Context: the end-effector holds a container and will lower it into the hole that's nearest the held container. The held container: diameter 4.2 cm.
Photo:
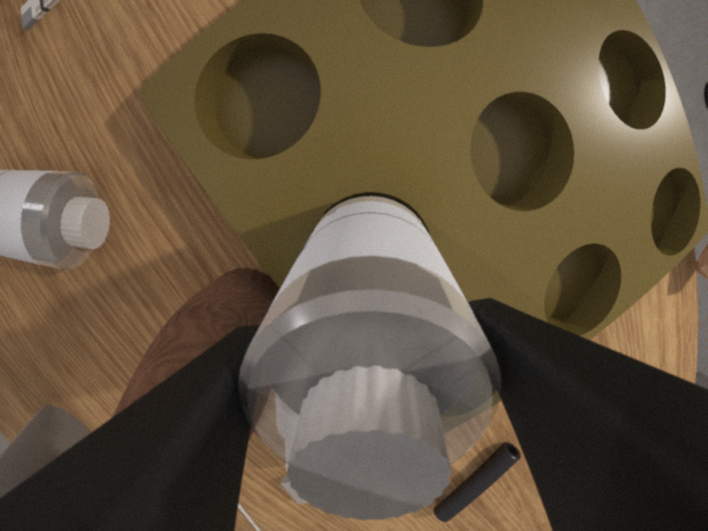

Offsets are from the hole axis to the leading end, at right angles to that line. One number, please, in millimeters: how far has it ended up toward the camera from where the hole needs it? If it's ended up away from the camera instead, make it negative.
+0.8 mm

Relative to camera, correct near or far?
Far

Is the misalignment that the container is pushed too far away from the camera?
No

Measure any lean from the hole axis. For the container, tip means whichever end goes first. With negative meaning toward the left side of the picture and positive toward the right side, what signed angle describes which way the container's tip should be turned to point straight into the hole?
-4°

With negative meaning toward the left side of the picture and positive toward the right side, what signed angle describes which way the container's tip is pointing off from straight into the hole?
+4°

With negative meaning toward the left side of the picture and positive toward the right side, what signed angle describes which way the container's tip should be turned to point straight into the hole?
-4°
